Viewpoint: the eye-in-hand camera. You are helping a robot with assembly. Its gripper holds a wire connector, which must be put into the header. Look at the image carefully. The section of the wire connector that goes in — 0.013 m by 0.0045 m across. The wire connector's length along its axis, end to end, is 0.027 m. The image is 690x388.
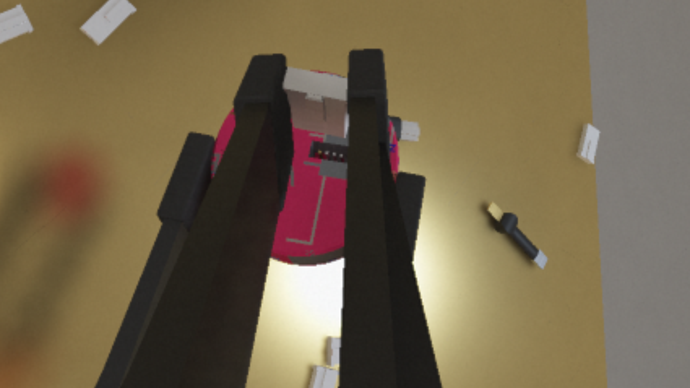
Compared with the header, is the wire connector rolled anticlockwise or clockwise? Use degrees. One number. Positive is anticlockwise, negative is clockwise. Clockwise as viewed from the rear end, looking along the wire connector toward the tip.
-2
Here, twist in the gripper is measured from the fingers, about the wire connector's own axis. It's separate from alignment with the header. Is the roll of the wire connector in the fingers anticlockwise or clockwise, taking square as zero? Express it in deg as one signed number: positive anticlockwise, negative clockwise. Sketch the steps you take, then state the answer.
Across its tip, its midline runs from (295, 119) to (347, 129)
Square in the fingers, that would run from (295, 125) to (347, 123)
So it's rolled about 14° clockwise
Answer: -14
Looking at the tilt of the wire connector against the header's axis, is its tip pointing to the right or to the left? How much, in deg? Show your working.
Tip at (321, 124)
20 mm back along its center line: (318, 95)
If it were straight, that would be at (313, 94)
The difference has a component of 4.7 px to the right
At about 4.52 px/mm, that's 4.7 / 4.52 = 1.0 mm
Its rear end leans asin(1.0 / 20) = 3° that way, so its tip points to the left
Answer: left, 3 degrees
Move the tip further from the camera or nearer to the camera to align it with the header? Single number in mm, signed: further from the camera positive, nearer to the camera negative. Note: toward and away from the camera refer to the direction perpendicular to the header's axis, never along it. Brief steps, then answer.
Tip at (321, 124), header at (333, 152)
Gap along the axis ≈ 20.6 mm
Pushed straight in, it lands at (328, 150)
Its miss has a component of 3.8 px further from the camera
Scale that way ≈ 3.58 px/mm
Offset = 3.8 / 3.58 = 1.1 mm
Answer: -1.1
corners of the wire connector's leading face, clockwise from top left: (298, 110), (349, 121), (345, 138), (293, 127)
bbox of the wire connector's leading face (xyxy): [293, 110, 349, 138]
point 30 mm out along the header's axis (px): (324, 113)
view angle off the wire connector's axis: 19 degrees
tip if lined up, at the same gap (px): (327, 127)
